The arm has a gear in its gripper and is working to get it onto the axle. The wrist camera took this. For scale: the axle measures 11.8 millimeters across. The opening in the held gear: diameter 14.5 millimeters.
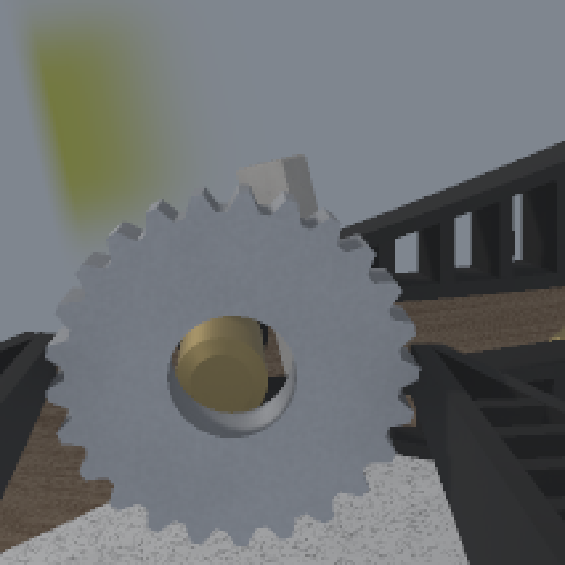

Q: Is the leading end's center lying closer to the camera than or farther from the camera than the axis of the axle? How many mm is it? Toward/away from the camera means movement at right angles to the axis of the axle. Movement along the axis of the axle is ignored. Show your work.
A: Leading end at (232, 356), axle at (221, 385)
Gap along the axis ≈ 3.8 mm
Pushed straight on, it lands at (232, 349)
Its miss has a component of 36.3 px closer to the camera
Scale that way ≈ 7.59 px/mm
Offset = 36.3 / 7.59 = 4.8 mm
Answer: closer, 4.8 mm

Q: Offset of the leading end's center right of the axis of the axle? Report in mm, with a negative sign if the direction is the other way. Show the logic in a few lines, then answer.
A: Leading end at (232, 356), axle at (221, 385)
Gap along the axis ≈ 3.8 mm
Pushed straight on, it lands at (232, 349)
Its miss has a component of 11.2 px right
Scale that way ≈ 8.04 px/mm
Offset = 11.2 / 8.04 = 1.4 mm
Answer: 1.4

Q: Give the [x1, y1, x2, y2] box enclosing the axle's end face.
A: [189, 355, 253, 415]

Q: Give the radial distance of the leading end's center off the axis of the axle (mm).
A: 5.0 mm
